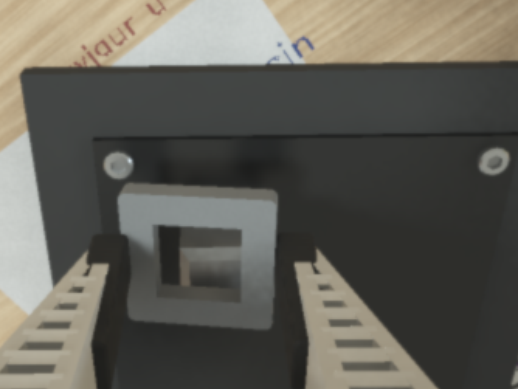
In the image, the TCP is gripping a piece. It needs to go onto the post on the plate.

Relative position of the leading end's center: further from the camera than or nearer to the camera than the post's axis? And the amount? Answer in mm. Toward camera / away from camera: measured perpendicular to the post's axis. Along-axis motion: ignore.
9.9 mm nearer
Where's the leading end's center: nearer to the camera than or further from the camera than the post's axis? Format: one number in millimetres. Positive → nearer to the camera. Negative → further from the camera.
9.9
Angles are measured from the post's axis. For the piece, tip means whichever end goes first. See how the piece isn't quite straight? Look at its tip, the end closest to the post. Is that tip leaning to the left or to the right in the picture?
Right
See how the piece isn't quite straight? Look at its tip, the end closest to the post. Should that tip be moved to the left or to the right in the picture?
Left
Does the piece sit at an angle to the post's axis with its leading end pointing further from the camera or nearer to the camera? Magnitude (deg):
0°
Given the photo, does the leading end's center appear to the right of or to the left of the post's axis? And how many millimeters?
3.9 mm left
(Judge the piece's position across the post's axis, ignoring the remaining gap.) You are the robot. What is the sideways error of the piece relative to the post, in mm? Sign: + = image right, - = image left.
-3.9 mm
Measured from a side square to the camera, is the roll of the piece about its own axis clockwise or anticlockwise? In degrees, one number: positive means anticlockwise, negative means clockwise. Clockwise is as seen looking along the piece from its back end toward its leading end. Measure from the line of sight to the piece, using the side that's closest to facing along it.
13
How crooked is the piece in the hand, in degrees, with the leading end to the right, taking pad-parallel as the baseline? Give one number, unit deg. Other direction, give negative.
7
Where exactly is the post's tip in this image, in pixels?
(219, 285)
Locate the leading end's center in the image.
(200, 251)
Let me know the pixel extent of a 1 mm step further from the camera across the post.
3.8
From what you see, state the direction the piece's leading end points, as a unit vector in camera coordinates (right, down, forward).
[0.13, -0.51, 0.85]
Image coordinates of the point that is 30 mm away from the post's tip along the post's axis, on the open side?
(221, 383)
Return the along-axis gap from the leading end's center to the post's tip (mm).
2.1
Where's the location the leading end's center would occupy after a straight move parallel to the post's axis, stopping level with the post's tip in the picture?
(201, 246)
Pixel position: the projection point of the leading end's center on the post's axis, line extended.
(219, 291)
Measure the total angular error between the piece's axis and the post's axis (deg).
7
